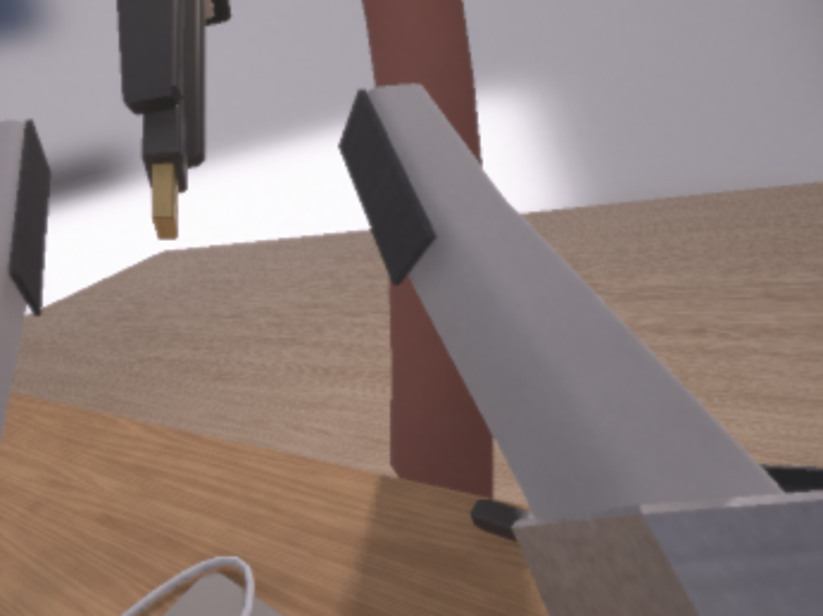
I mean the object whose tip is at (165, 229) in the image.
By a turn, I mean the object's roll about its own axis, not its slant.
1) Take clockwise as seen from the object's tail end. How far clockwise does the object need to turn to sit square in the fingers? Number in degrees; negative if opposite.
+9

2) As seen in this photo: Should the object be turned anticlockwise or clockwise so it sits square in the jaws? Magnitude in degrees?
9° anticlockwise
